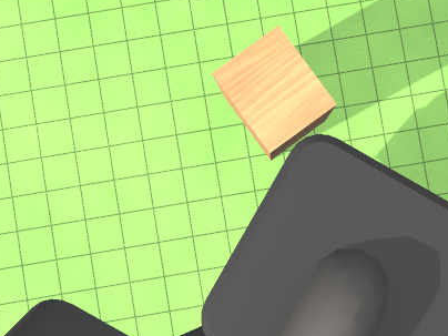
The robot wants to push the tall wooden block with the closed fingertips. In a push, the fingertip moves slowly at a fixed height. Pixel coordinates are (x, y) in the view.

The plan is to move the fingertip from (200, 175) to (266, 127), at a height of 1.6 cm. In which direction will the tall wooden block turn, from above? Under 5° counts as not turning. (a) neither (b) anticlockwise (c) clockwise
b
